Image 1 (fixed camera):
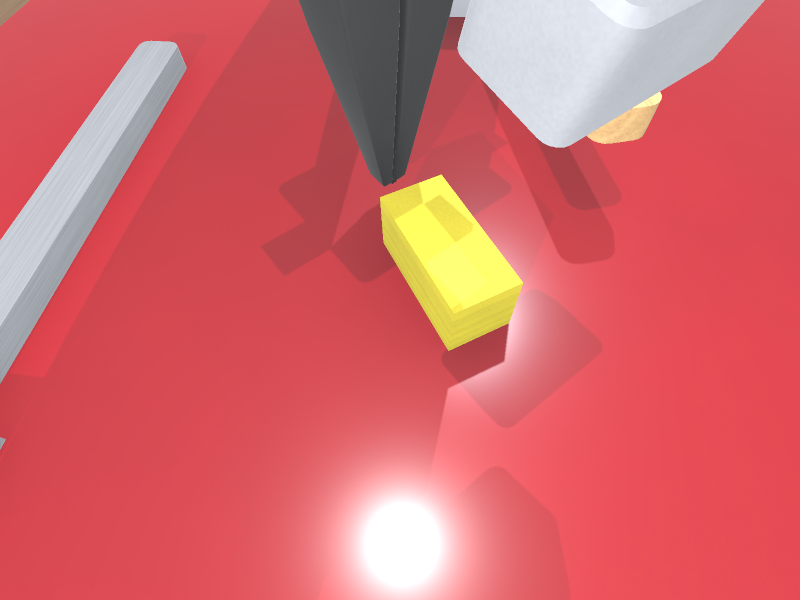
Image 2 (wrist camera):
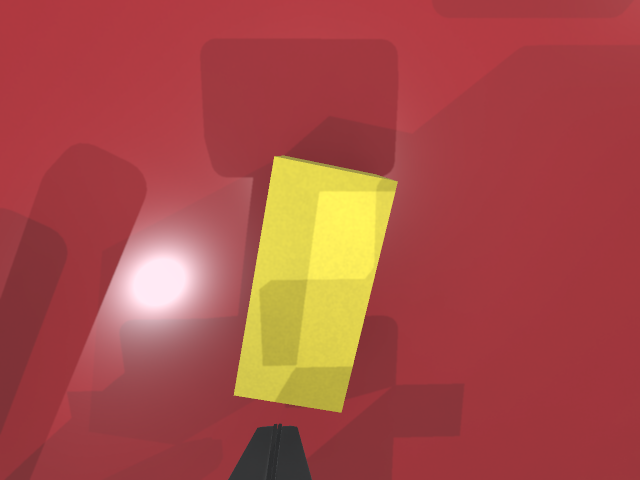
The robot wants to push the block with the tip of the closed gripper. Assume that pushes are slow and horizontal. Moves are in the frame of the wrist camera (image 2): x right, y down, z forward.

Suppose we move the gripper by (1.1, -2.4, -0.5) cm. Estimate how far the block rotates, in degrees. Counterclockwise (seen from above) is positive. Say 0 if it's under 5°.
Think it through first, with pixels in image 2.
The push goes from (278, 436) to (319, 353).
In image 2, it goes mostly up.
The center of mass is at (310, 275).
The push's line passes right of the center of mass.
Pushing up, right of the center of mass, turns it counterclockwise.
Answer: 13

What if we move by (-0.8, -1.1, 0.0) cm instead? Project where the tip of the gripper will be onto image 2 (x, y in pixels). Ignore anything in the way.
(250, 397)

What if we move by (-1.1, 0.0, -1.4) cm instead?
(226, 467)
